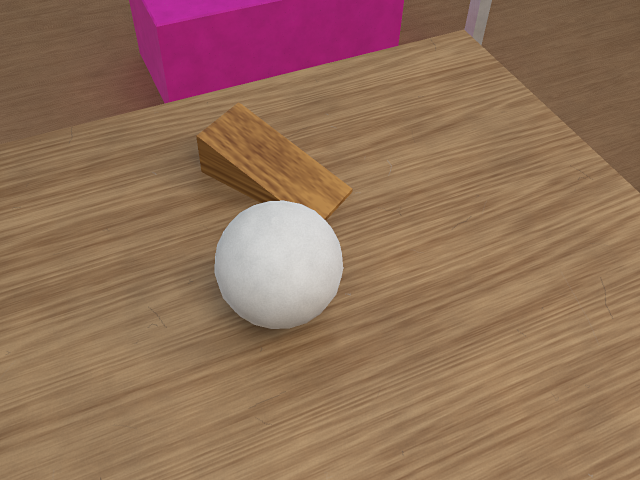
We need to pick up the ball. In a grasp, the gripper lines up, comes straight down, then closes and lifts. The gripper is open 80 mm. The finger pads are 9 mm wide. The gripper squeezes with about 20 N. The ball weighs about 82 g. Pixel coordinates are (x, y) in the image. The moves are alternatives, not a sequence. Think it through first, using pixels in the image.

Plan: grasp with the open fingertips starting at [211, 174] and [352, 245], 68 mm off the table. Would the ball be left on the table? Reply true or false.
Way in: clear.
Between the pads: nothing. They close 4 mm short of it.
Answer: true

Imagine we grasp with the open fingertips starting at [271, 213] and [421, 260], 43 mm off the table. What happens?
Way in: a finger hits the ball at [265, 203].
Answer: A finger hits the ball on the way in.
